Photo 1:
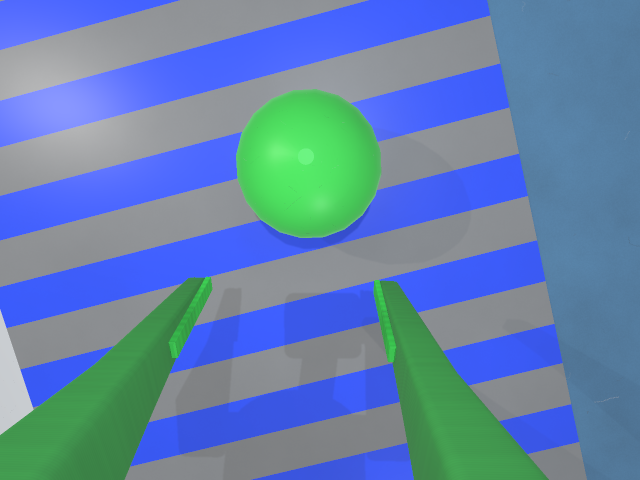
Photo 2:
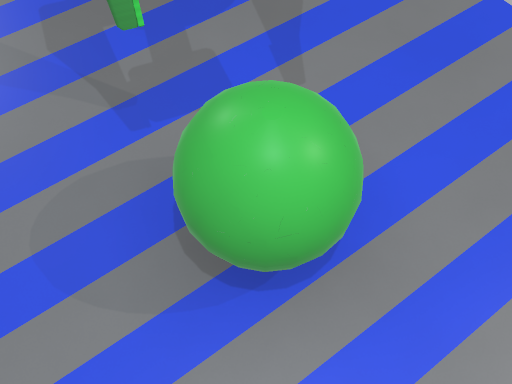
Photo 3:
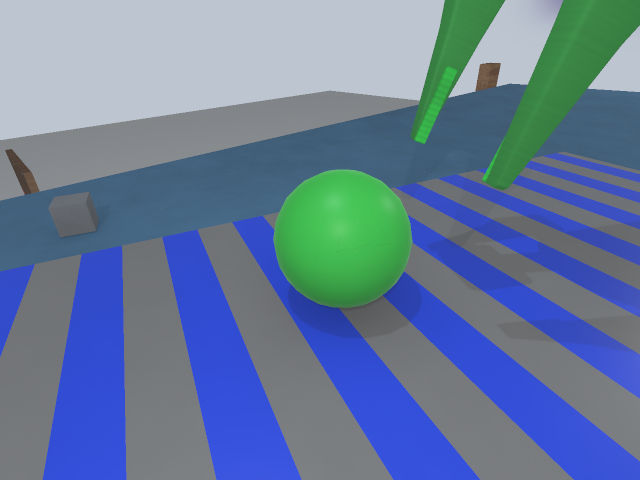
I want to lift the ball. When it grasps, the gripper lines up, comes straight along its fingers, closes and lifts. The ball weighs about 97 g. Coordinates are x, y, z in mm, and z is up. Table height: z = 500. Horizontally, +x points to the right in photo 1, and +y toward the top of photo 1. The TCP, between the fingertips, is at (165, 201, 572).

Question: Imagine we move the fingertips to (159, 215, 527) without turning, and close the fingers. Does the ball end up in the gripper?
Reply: No.

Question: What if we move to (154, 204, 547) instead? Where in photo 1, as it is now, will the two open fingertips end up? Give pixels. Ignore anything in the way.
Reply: (202, 264) and (340, 267)

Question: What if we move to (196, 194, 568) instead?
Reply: (293, 297) and (450, 300)

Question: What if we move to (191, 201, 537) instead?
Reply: (287, 268) and (417, 270)

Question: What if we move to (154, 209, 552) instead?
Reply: (200, 255) and (342, 258)

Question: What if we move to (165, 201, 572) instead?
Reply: (211, 282) and (373, 285)

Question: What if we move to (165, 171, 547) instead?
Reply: (230, 335) and (365, 337)

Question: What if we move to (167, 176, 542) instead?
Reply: (235, 322) and (367, 324)

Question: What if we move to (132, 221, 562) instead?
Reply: (136, 230) and (288, 232)
